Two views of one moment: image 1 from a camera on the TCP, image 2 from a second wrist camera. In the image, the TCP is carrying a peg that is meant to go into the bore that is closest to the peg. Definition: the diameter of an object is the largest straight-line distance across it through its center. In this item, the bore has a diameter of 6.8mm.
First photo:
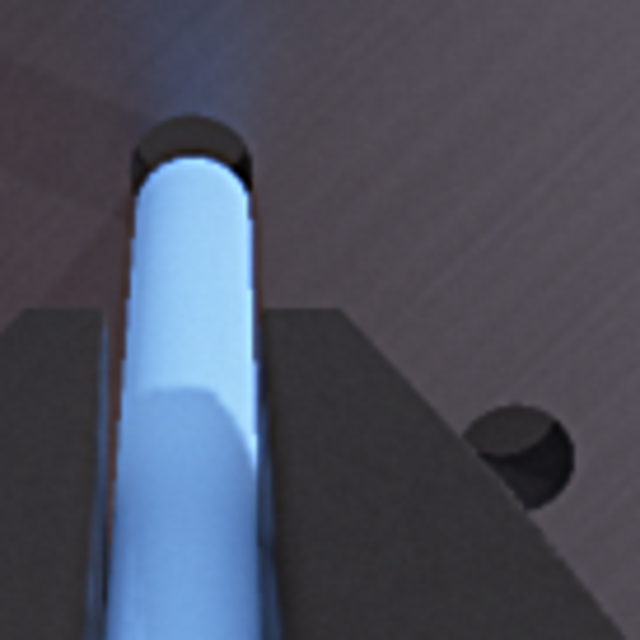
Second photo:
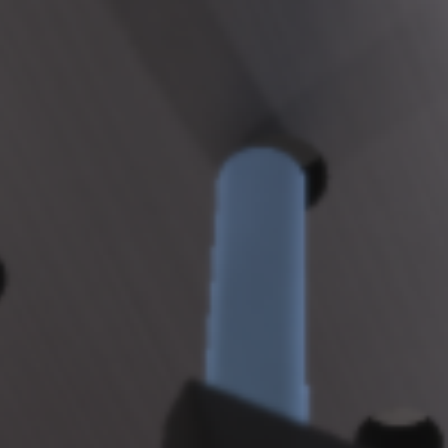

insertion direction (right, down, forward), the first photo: [0.00, -0.23, 0.97]
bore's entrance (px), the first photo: [191, 172]
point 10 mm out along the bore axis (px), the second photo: [274, 254]
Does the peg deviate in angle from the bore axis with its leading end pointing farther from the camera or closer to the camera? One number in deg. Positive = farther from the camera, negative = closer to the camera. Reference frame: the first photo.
+2
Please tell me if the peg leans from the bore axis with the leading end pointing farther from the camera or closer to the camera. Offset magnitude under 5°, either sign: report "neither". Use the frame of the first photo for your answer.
neither
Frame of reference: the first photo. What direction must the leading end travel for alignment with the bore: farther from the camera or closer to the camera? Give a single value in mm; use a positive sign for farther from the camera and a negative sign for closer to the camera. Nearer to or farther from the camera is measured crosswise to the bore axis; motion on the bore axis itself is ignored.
-1.3
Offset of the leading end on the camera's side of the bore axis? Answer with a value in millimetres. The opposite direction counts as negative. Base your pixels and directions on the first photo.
-1.3
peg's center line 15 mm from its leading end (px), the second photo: [257, 308]
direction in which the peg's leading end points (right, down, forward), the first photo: [0.01, -0.21, 0.98]
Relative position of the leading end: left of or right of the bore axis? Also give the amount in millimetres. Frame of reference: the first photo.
0.0 mm
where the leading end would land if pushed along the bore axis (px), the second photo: [262, 169]
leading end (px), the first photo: [192, 211]
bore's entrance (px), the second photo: [280, 176]
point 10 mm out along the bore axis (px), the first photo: [192, 252]
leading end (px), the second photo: [261, 184]
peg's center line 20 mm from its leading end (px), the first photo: [188, 381]
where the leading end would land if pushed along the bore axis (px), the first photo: [192, 195]
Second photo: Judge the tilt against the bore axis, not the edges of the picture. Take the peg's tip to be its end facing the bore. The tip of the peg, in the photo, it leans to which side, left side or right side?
left
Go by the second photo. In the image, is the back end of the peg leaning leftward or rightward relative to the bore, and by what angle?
Rightward, 2°
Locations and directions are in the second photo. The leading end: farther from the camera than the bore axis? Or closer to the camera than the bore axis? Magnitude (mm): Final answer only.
0.4 mm closer
